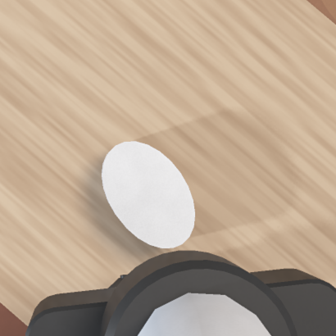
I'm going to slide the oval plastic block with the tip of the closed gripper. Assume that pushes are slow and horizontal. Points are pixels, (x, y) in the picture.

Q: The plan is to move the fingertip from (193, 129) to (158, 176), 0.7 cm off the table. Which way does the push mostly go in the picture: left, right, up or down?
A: down

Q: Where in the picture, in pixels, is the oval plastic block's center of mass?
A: (146, 194)

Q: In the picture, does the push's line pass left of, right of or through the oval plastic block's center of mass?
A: Through it

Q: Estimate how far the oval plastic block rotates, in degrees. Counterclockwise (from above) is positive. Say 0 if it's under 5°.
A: 0
